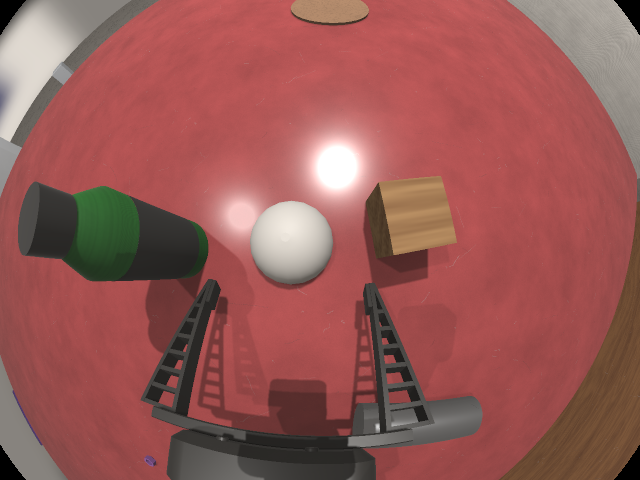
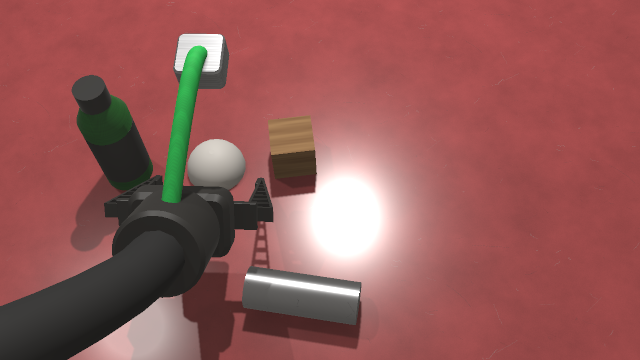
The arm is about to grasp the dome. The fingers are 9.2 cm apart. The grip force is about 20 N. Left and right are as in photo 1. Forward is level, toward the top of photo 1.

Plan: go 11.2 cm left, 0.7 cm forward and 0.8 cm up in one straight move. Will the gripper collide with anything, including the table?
Yes
